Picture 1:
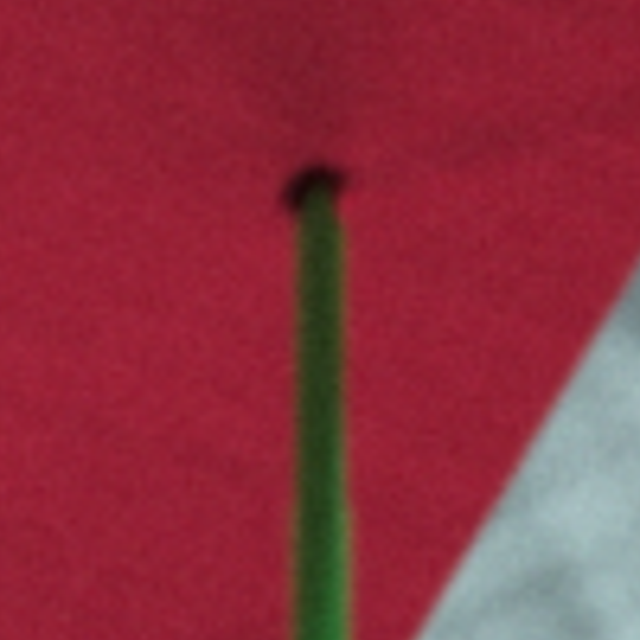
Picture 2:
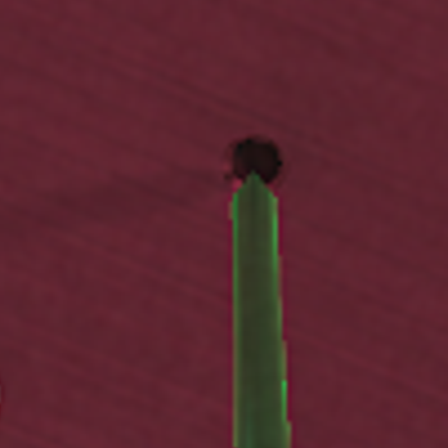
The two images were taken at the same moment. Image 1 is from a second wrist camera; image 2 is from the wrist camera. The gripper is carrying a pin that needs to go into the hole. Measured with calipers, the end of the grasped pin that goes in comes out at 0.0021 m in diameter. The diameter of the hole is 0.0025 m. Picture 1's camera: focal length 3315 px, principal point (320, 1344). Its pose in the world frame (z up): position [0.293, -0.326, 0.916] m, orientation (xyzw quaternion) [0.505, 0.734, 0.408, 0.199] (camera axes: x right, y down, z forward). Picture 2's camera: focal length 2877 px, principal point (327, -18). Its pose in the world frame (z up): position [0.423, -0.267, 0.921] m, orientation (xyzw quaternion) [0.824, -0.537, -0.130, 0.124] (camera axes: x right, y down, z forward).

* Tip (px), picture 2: (252, 176)
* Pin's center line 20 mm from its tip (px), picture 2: (260, 373)
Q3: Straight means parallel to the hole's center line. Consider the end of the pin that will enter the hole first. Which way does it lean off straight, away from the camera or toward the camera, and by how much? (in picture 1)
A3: Away from the camera, 2°
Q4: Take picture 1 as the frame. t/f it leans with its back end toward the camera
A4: true
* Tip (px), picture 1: (320, 189)
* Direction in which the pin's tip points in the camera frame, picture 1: [0.00, -0.80, 0.61]
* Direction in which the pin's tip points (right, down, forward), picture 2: [-0.04, -0.36, 0.93]
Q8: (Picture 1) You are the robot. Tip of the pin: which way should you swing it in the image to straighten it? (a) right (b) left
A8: b
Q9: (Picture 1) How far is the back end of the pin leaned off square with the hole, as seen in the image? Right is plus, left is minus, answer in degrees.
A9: -7°
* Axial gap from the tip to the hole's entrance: 0 mm
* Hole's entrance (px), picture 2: (254, 165)
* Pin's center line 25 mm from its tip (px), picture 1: (320, 569)
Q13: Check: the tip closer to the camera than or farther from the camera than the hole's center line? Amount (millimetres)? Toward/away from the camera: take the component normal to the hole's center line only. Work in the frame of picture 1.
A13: 0 mm
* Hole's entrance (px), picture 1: (317, 196)
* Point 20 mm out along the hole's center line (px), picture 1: (377, 497)
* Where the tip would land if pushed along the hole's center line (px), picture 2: (253, 174)
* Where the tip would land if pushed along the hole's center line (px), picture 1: (319, 187)
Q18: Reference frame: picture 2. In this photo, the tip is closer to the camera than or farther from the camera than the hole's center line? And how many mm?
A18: 0 mm
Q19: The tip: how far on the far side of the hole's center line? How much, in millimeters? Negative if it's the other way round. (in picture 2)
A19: 0
